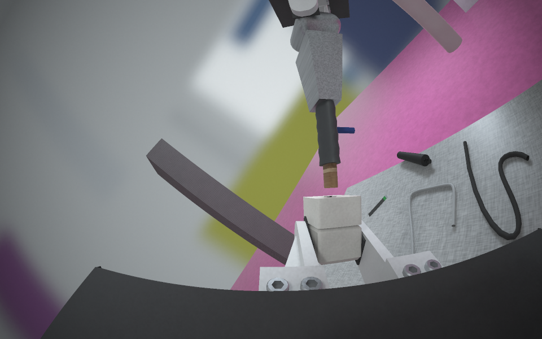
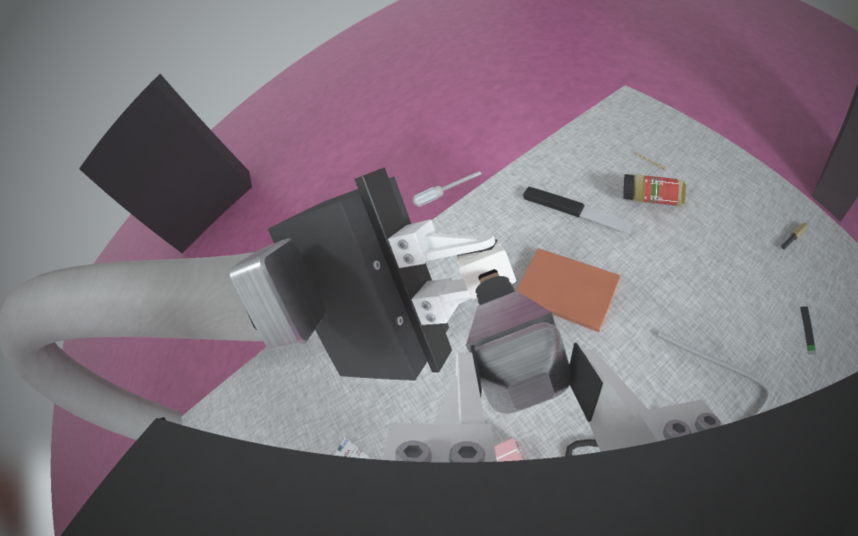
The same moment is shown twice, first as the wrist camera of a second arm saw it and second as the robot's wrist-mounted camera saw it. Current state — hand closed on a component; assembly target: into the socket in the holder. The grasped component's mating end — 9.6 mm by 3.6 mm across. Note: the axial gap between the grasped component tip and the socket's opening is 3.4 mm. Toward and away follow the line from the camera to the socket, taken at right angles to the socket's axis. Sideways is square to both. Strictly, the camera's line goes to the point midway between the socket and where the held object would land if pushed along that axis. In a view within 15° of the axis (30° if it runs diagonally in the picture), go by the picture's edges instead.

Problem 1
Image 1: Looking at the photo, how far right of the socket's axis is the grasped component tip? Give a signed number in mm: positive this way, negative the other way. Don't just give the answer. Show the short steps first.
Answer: Tip at [330, 187], socket at [329, 196]
Gap along the axis ≈ 3.4 mm
Pushed straight in, it lands at [331, 196]
Its miss has a component of 1.3 px right
Scale that way ≈ 2.5 px/mm
Offset = 1.3 / 2.5 = 0.5 mm
Answer: 0.5
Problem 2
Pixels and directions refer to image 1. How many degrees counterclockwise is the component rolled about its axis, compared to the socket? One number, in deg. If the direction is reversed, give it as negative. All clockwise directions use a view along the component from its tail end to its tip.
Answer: 0
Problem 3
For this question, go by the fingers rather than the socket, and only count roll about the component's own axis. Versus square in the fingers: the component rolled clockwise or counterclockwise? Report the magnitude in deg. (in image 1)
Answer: Counterclockwise, 24°
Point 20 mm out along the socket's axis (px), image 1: [327, 146]
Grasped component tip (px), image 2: [489, 278]
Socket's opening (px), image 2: [488, 275]
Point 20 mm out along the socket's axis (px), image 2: [494, 291]
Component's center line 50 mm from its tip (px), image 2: [508, 329]
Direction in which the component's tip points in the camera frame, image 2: [0.03, -0.31, 0.95]
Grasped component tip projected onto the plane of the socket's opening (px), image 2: [488, 276]
